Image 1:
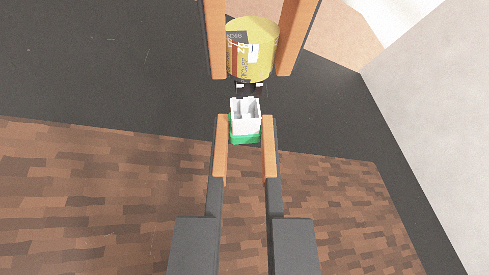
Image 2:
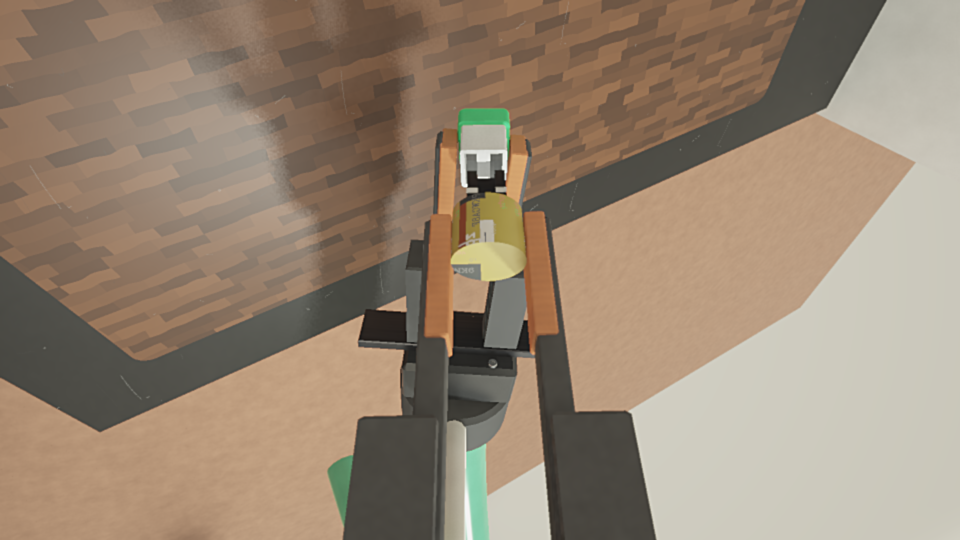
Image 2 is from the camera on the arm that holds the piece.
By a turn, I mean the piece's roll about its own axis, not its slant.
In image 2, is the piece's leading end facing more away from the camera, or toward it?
Away
